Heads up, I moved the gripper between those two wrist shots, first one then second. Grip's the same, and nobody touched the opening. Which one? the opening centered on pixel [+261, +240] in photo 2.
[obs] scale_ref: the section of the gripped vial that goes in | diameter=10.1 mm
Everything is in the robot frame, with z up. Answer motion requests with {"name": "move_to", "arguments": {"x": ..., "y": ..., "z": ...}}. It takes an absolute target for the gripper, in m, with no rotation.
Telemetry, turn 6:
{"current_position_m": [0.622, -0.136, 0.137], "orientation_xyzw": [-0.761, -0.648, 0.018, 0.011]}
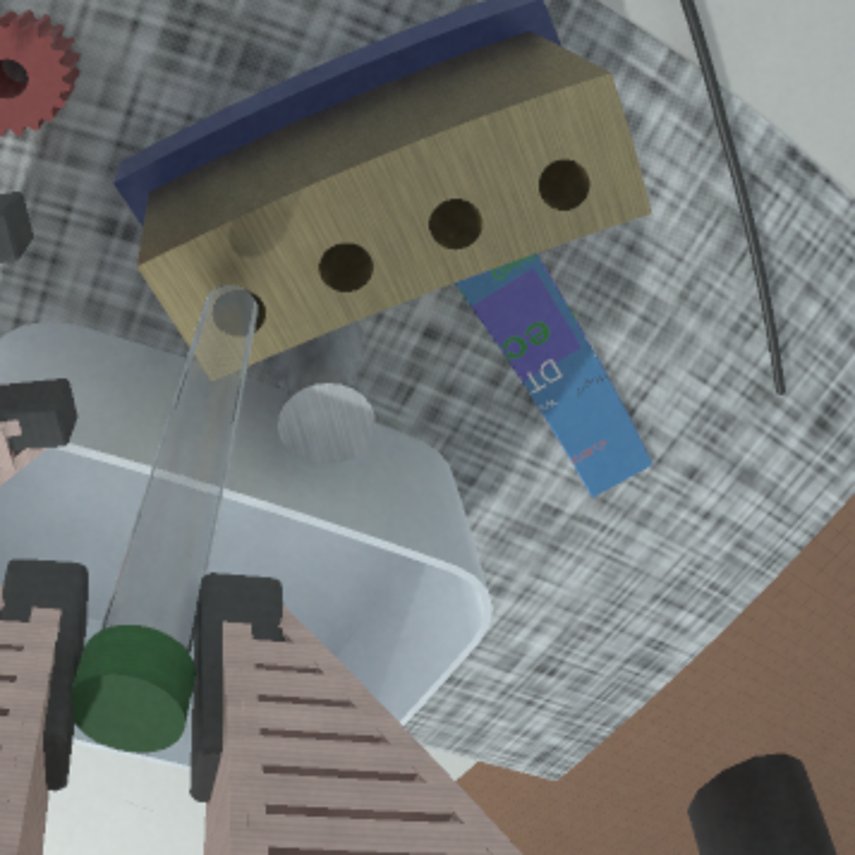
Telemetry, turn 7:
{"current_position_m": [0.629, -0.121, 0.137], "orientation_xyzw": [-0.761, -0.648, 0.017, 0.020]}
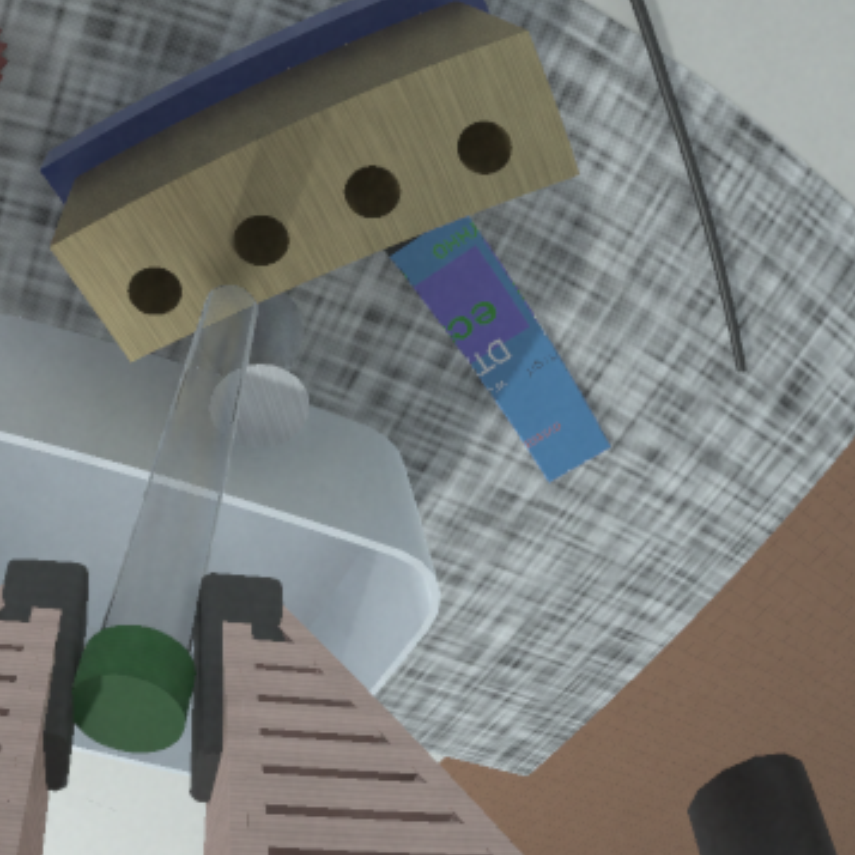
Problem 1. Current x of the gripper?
0.629 m
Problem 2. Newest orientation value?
[-0.761, -0.648, 0.017, 0.020]
